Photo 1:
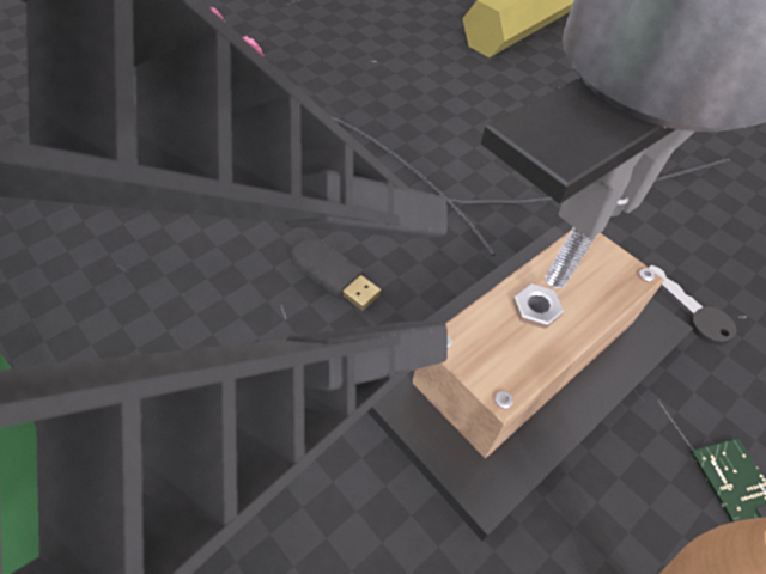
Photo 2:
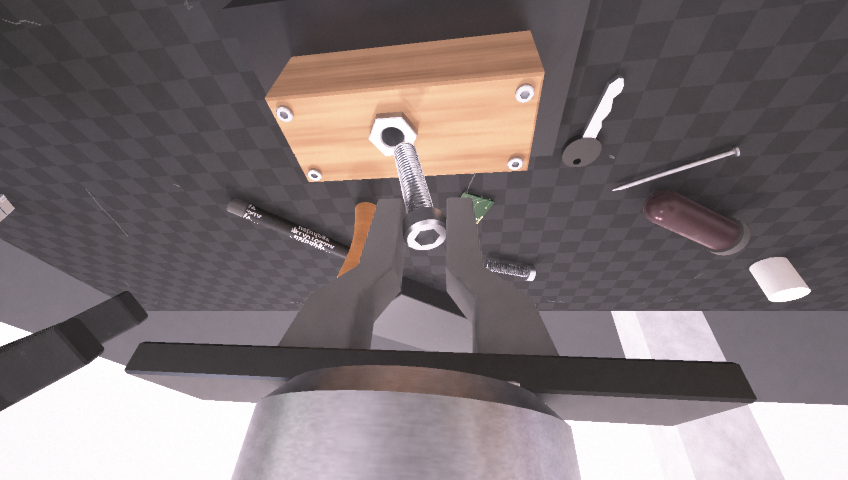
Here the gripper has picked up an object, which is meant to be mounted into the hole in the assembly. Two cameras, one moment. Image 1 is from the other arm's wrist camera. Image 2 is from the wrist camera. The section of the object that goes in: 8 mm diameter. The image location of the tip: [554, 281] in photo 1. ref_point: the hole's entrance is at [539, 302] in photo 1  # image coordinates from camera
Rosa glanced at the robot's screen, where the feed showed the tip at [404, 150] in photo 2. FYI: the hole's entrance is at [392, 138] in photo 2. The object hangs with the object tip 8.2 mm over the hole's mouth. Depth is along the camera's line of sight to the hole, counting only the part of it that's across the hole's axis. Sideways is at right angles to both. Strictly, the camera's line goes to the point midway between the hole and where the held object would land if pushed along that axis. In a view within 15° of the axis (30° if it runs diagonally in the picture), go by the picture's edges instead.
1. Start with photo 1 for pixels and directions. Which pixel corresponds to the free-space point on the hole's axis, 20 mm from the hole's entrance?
[555, 268]
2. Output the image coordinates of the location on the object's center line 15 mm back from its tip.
[574, 249]
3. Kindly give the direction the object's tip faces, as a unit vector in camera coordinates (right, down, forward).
[-0.22, 0.70, 0.68]
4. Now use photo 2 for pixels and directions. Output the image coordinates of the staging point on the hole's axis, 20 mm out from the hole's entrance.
[385, 175]
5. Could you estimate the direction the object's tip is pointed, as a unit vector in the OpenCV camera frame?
[-0.18, -0.76, 0.63]
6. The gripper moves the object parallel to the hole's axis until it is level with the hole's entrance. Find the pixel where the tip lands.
[406, 136]
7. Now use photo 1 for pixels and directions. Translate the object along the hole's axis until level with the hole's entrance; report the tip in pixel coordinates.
[548, 294]
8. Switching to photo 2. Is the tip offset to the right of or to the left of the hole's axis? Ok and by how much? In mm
4.9 mm right
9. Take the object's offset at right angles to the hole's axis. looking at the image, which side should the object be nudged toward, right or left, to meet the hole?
left
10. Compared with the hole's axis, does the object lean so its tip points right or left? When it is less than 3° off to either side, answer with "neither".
Left
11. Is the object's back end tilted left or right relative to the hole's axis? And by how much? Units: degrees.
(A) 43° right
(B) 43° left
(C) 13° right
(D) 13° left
C
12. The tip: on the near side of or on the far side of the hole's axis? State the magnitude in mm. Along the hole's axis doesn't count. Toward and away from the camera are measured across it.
1.9 mm to the near side
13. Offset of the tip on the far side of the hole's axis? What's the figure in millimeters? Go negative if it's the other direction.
-1.9
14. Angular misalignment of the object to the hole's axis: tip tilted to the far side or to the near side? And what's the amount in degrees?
5° to the far side
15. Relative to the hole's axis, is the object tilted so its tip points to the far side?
Yes
